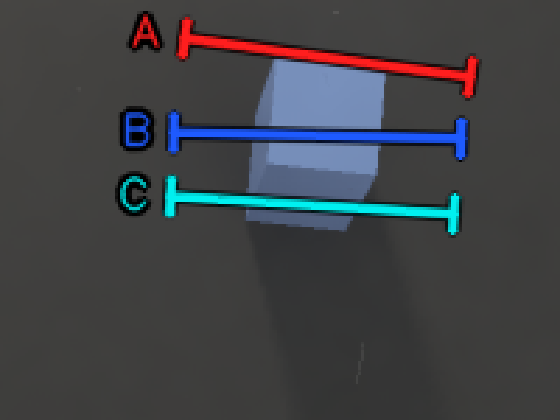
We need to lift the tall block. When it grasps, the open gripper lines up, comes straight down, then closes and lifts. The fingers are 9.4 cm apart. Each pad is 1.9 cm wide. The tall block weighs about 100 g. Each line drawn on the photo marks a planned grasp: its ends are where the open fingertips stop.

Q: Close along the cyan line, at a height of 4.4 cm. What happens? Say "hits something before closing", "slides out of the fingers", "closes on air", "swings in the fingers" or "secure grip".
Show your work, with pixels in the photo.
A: Open fingertips: [170, 196] and [453, 214]
Way in: clear.
The fingers overlap it by 4.4 cm from their tips.
Width at the pads: 3.4 cm
Once gripped, the pads press on it head-on.
Weight: about 100 g
Center of mass: [312, 143], 1.8 cm horizontally from the middle of where it's gripped
The pads can hold that.
Answer: secure grip
